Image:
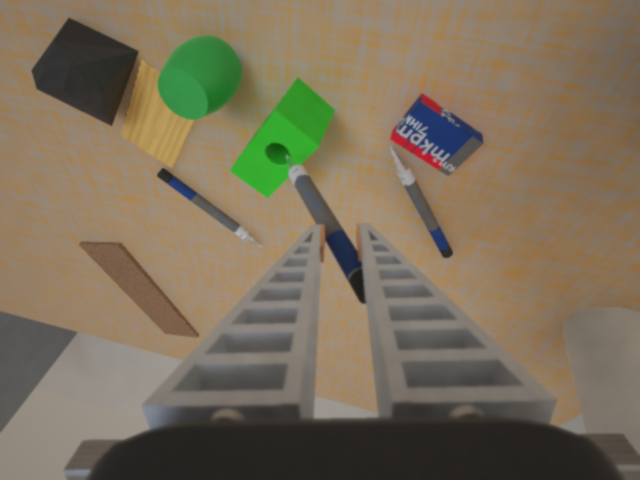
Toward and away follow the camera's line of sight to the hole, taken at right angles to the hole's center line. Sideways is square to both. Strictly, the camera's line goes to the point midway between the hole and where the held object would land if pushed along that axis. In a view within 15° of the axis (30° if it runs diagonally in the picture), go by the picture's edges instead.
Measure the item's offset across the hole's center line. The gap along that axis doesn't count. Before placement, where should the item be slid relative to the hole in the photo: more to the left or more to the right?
It should be slid more to the left.
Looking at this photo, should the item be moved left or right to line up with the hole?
It should be moved left.
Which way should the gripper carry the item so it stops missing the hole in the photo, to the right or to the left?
It should carry it to the left.
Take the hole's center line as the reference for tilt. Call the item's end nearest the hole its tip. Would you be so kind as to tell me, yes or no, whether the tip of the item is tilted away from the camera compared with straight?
Yes
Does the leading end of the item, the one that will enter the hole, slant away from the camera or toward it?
away
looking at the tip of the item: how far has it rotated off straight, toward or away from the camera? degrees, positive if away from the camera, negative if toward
+23°
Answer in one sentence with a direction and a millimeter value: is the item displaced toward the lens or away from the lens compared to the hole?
It is displaced 8.0 mm toward the lens.
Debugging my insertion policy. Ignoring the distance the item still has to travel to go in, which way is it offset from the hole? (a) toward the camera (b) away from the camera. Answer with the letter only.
a
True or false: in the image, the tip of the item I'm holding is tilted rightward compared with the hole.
False
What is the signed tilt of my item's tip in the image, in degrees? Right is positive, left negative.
-26°
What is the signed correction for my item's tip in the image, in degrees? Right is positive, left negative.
26°
